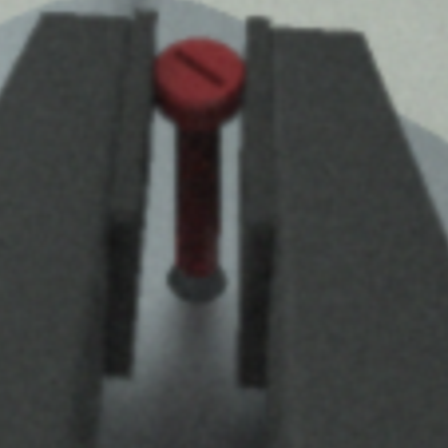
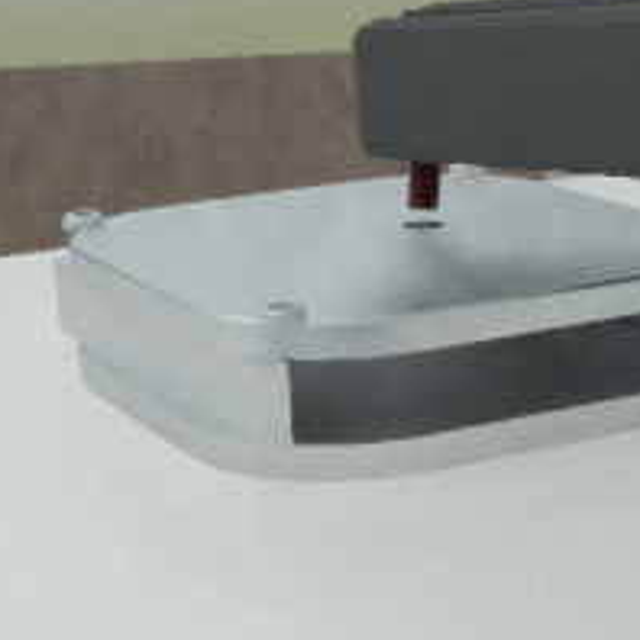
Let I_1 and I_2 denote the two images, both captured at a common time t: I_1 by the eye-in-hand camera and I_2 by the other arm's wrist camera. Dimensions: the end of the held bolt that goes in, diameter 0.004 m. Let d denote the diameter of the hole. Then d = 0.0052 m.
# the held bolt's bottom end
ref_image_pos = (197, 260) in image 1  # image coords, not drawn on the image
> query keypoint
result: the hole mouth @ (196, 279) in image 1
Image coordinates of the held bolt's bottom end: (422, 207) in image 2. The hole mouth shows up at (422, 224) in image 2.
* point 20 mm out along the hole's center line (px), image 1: (205, 82)
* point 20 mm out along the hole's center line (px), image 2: (417, 54)
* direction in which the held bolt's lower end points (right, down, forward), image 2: [-0.06, 0.92, 0.40]
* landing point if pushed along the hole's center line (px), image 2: (423, 225)
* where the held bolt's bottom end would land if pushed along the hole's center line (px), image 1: (196, 280)

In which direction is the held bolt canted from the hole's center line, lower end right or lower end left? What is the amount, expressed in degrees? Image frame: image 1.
right, 1.4°

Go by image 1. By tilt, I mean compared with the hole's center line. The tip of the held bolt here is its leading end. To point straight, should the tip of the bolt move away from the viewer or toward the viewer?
toward

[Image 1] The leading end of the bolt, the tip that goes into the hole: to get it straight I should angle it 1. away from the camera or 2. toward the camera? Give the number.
2
